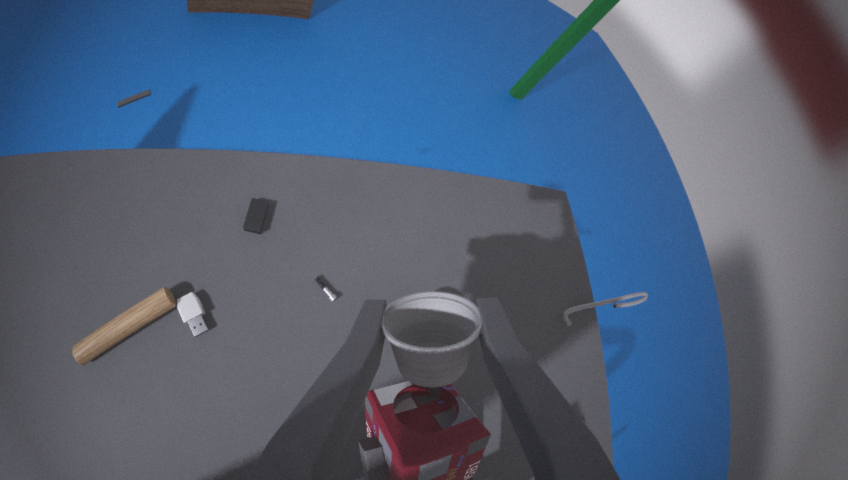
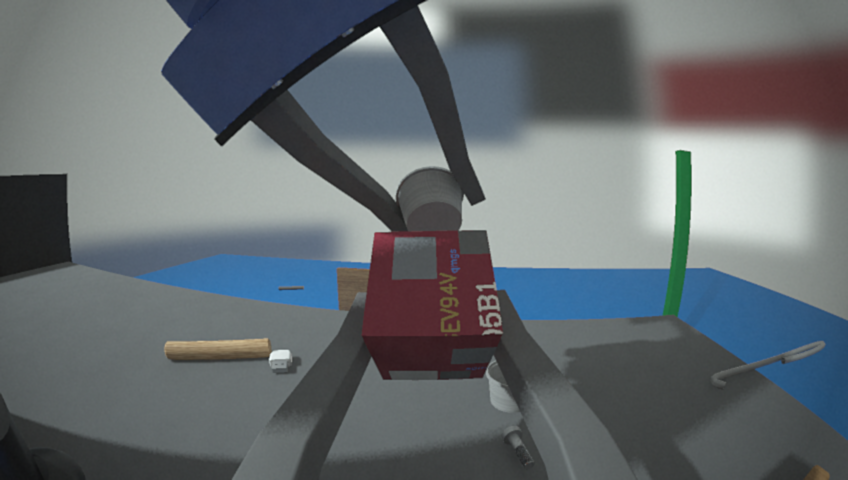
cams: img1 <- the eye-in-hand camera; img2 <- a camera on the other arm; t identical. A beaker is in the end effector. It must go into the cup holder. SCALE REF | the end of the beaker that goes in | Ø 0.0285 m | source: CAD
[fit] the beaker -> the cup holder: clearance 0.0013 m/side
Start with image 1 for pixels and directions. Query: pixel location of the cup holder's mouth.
[426, 406]
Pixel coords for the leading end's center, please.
[432, 362]
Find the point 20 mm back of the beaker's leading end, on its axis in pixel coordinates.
[431, 324]
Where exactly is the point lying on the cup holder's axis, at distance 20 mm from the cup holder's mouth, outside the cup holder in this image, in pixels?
[430, 377]
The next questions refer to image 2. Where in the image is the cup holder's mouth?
[435, 268]
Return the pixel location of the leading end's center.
[434, 223]
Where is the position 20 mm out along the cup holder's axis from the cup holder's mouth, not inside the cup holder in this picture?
[434, 235]
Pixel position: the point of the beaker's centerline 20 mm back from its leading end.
[430, 199]
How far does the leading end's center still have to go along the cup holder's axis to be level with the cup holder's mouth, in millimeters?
28.6 mm
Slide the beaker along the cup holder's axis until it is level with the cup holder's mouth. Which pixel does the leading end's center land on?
[436, 268]
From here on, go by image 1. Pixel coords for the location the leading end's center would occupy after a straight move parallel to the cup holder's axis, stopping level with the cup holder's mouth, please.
[426, 405]
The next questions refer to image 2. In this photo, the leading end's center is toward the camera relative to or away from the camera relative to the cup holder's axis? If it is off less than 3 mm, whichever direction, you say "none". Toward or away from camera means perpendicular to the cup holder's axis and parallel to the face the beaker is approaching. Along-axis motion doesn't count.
none
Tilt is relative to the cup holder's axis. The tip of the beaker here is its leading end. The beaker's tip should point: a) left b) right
a
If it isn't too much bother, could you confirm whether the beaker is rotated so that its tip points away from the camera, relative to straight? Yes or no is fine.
No
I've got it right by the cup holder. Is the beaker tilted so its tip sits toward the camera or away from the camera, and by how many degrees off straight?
Tip toward the camera, 3°
